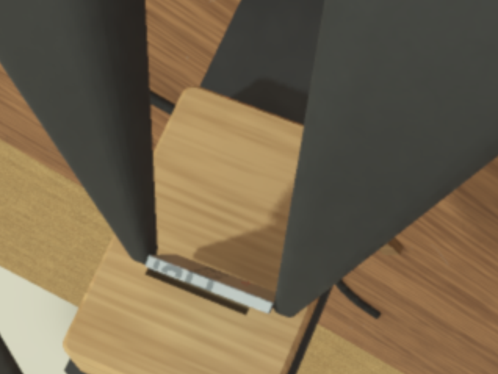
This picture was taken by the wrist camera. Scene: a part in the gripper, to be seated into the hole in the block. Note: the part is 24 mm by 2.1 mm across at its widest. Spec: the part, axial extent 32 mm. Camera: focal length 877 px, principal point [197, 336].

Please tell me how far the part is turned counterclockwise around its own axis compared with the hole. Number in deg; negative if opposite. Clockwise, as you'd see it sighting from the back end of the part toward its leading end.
1
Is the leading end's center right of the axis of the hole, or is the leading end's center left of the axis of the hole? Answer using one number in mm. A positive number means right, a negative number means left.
6.4
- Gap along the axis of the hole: 3.6 mm
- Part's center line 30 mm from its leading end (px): [209, 284]
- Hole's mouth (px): [197, 290]
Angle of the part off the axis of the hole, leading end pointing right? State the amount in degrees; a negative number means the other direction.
7
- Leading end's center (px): [225, 278]
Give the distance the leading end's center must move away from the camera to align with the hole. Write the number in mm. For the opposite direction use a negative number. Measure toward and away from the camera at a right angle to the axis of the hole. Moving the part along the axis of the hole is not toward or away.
-0.9
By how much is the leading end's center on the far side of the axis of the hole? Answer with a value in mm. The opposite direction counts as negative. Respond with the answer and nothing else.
0.9
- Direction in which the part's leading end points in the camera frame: [0.13, -0.10, 0.99]
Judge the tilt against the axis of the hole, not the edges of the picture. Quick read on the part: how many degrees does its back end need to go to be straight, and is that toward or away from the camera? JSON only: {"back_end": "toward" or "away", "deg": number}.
{"back_end": "away", "deg": 19}
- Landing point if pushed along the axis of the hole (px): [225, 283]
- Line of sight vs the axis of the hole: 17 degrees
